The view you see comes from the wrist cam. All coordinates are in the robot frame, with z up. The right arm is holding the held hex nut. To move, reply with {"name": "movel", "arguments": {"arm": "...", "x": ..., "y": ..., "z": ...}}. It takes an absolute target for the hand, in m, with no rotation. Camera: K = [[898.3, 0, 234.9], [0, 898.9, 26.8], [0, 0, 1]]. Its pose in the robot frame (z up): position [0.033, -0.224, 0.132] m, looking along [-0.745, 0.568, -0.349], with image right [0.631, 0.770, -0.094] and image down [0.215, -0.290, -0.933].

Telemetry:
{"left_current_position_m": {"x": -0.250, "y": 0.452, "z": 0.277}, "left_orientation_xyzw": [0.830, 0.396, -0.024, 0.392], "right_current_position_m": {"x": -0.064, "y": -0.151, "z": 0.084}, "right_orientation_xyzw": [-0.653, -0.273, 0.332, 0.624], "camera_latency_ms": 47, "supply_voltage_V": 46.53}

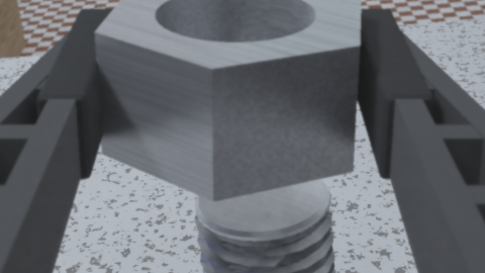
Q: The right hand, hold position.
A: {"name": "movel", "arguments": {"arm": "right", "x": -0.064, "y": -0.151, "z": 0.084}}
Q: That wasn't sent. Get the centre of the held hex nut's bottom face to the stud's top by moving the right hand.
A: {"name": "movel", "arguments": {"arm": "right", "x": -0.064, "y": -0.148, "z": 0.073}}
